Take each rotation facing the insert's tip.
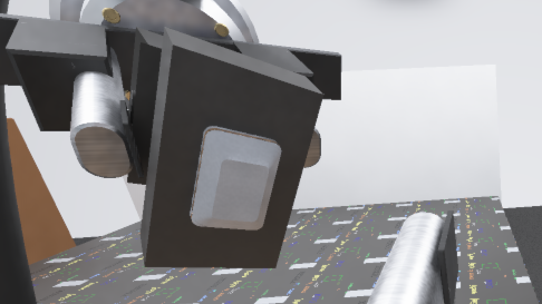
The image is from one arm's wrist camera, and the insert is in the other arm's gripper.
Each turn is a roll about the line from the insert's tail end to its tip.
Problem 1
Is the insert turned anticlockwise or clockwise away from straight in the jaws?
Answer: Clockwise
